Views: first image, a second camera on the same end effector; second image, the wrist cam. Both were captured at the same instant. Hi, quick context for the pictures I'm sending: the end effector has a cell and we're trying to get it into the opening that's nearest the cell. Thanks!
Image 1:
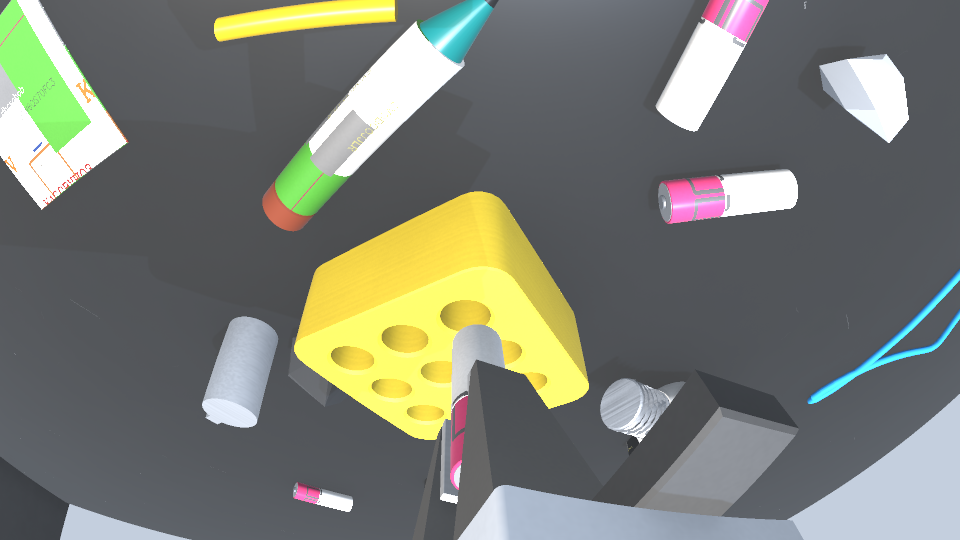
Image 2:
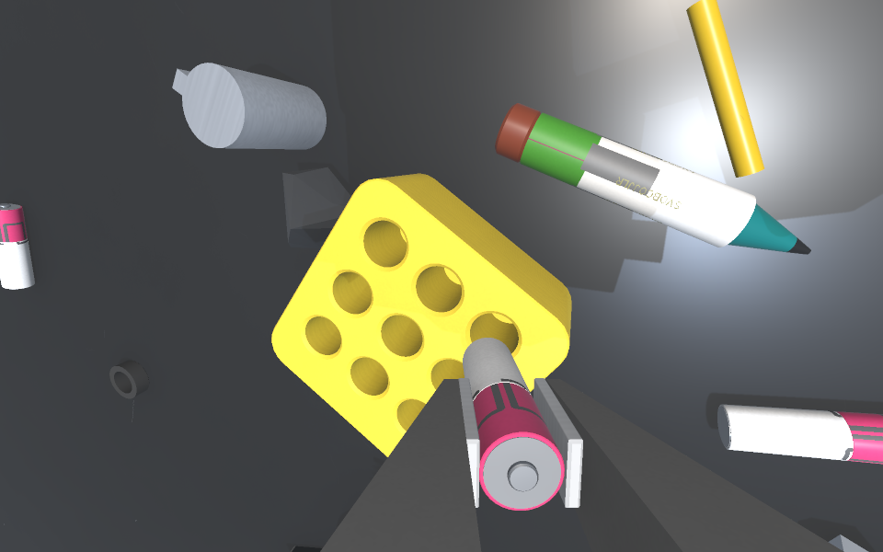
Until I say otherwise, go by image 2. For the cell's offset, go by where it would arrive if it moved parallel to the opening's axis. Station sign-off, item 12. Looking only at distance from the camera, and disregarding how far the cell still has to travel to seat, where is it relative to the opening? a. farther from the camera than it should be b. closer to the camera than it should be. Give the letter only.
a
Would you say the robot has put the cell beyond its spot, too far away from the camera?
Yes
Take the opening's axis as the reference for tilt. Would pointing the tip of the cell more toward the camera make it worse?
No
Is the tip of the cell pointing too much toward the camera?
No
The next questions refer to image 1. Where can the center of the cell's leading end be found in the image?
[476, 344]
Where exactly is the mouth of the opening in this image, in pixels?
[465, 319]
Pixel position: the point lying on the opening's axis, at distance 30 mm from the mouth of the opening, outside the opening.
[467, 408]
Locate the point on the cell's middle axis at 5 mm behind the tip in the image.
[477, 354]
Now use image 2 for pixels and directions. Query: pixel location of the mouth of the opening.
[493, 337]
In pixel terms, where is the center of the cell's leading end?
[487, 360]
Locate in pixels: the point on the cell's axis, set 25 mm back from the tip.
[499, 401]
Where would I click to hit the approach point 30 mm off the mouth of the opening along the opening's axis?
[467, 390]
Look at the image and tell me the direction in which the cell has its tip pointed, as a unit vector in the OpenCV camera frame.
[0.00, -0.14, 0.99]
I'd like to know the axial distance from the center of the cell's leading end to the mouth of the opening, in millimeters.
8
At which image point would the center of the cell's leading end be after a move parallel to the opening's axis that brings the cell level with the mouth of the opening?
[492, 347]
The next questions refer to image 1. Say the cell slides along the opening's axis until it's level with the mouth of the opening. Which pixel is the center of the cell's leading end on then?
[476, 322]
